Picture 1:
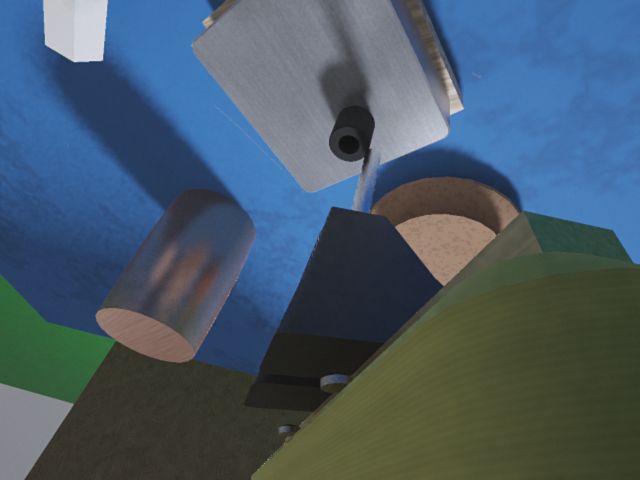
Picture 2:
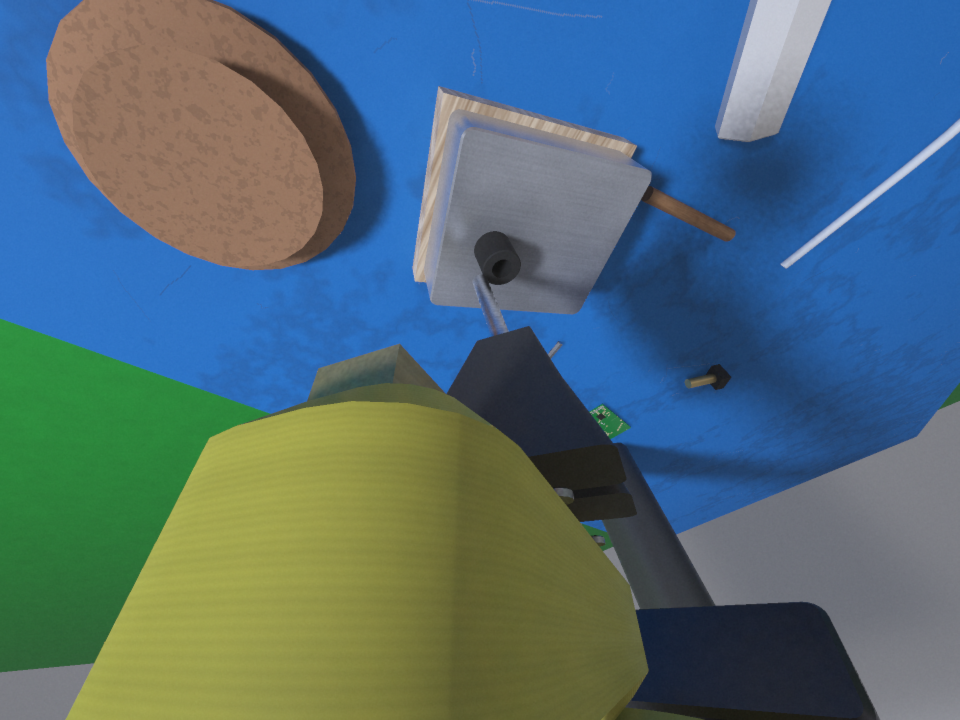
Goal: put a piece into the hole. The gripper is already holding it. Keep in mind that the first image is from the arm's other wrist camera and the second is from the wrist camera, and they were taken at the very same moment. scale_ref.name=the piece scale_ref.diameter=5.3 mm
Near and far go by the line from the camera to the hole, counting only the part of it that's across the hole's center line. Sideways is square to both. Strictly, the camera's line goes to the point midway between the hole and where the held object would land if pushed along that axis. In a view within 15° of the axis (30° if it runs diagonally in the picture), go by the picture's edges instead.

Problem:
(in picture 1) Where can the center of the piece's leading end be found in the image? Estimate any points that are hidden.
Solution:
[373, 154]
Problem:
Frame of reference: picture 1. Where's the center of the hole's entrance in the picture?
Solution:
[348, 144]
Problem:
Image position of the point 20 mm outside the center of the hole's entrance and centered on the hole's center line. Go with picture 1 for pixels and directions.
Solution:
[337, 181]
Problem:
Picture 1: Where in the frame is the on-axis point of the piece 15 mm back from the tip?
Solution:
[366, 183]
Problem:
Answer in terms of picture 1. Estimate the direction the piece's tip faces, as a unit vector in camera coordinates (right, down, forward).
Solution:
[0.22, -0.73, 0.65]
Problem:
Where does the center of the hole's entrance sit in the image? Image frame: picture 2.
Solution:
[502, 268]
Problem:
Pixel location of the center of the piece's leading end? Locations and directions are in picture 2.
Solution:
[479, 280]
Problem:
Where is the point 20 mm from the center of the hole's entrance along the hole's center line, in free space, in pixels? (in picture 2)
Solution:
[519, 304]
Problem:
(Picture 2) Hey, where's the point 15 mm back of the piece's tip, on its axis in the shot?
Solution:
[489, 306]
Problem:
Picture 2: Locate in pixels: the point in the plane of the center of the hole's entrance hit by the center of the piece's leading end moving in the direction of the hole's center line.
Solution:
[479, 280]
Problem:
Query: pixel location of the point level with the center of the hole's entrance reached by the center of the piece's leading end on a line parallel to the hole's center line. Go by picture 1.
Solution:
[373, 154]
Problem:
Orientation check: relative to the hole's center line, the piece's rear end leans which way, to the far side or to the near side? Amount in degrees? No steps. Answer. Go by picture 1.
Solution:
0.9 deg to the far side
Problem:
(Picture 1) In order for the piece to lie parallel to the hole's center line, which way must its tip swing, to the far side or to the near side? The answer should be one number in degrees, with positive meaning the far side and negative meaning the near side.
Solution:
+0.9
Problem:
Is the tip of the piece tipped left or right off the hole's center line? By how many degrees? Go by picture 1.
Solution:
0.4 deg left
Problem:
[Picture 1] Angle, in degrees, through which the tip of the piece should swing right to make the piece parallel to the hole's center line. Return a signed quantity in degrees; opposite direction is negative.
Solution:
+0.4
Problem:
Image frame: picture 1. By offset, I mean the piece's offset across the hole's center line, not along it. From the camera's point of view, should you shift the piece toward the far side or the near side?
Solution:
The near side
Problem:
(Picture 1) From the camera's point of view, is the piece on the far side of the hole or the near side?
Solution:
The far side
